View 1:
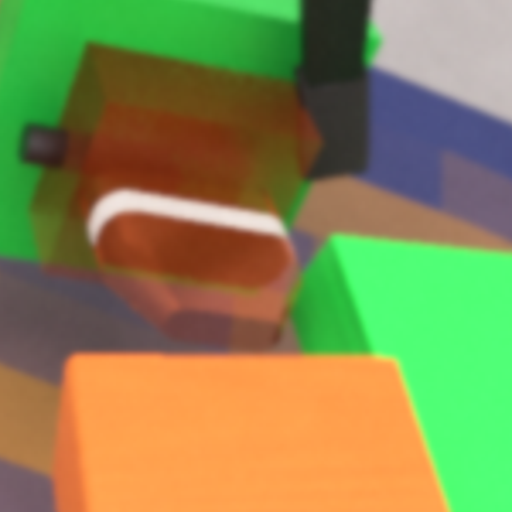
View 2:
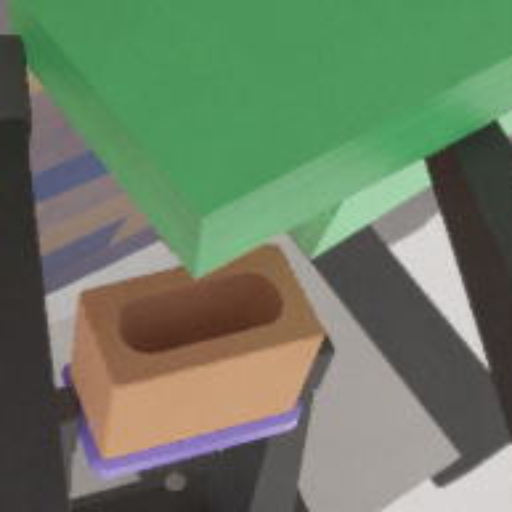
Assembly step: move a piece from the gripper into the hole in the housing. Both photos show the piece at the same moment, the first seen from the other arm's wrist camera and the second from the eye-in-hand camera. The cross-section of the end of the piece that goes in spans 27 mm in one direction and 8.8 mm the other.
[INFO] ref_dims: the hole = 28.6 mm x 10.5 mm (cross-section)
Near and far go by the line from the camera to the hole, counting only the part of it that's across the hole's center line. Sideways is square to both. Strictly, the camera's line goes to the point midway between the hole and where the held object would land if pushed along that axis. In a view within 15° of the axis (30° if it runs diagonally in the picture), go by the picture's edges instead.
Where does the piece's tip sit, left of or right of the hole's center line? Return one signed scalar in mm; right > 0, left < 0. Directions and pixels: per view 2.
2.1
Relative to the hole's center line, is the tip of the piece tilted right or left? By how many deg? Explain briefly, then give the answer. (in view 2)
Tip at (232, 245)
50 mm back along its center line: (265, 28)
If it were straight, that would be at (294, 24)
The difference has a component of 27.3 px left
At about 8.29 px/mm, that's 27.3 / 8.29 = 3.3 mm
Its back end leans asin(3.3 / 50) = 4° that way, so its tip points right
So: 4 degrees right
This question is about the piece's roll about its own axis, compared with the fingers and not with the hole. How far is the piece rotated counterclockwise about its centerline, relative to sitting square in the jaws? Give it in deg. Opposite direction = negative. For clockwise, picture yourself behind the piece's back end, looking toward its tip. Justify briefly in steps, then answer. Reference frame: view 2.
Across its tip, its midline runs from (191, 267) to (272, 224)
Square in the fingers, that would run from (182, 249) to (281, 241)
So it's rolled about 26° counterclockwise
So: 26
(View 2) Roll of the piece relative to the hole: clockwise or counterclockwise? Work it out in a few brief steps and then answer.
Across its tip, its midline runs from (191, 267) to (272, 224)
Matched to the hole, that would run from (185, 258) to (278, 232)
So it's rolled about 13° counterclockwise
So: Counterclockwise
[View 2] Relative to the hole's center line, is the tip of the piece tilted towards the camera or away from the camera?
Away
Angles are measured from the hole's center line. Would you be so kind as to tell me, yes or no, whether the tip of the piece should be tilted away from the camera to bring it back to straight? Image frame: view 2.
No
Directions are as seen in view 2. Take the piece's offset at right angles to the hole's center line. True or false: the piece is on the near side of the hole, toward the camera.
False
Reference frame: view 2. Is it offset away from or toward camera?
Away
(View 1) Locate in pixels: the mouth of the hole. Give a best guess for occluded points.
(219, 418)
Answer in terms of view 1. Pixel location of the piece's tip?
(223, 330)
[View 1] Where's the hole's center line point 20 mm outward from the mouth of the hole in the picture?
(194, 311)
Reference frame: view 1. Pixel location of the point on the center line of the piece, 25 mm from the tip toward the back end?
(181, 215)
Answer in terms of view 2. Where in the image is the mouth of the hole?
(199, 312)
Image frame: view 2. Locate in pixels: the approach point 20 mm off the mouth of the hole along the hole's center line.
(217, 246)
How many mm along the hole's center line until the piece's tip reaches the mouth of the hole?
17.4 mm
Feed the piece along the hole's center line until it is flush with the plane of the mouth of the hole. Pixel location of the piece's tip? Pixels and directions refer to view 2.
(216, 302)
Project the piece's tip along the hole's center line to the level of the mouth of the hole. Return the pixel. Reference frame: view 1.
(245, 425)
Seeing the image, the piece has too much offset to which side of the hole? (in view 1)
The right
